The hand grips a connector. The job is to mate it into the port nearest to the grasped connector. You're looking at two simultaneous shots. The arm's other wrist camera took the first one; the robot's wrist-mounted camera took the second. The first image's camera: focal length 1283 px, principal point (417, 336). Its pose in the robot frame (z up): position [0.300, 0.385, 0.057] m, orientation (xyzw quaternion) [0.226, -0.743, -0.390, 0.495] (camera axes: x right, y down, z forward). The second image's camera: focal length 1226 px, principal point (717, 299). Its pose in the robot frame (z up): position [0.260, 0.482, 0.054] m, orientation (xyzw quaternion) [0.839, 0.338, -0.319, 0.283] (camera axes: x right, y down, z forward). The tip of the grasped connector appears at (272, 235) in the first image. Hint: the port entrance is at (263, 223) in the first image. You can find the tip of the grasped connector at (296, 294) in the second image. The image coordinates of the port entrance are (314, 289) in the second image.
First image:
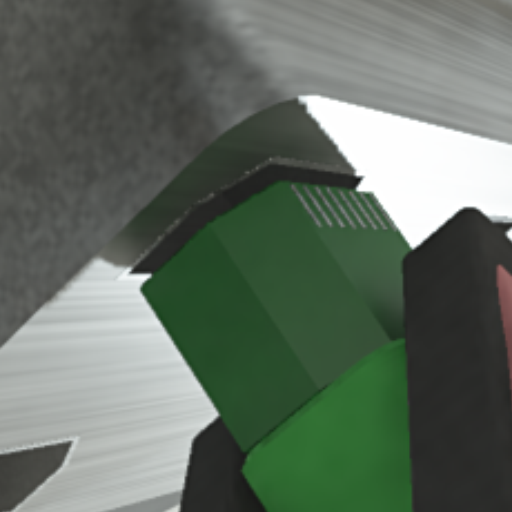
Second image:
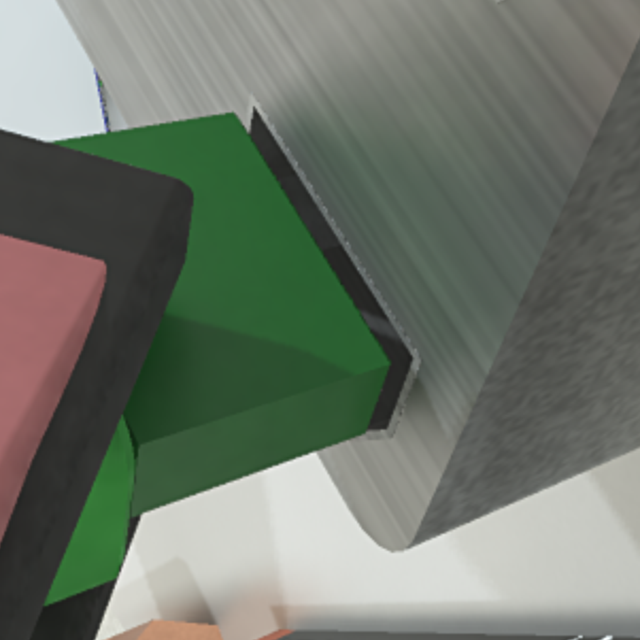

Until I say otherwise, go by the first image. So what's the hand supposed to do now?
It's lined up and straight, so guide it straight in.
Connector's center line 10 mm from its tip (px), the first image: (347, 346)
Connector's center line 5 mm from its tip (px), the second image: (214, 316)
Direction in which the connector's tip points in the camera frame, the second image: [0.72, -0.26, 0.64]
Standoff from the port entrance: 1.1 mm
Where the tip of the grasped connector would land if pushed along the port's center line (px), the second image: (313, 289)
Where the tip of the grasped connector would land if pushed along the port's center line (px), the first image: (263, 223)
